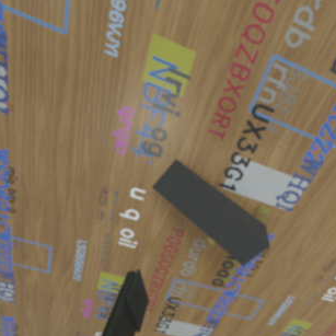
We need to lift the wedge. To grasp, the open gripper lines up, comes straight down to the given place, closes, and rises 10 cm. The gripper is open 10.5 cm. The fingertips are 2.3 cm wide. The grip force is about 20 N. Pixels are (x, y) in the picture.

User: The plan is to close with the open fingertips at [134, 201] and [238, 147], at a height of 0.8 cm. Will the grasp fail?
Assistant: Yes
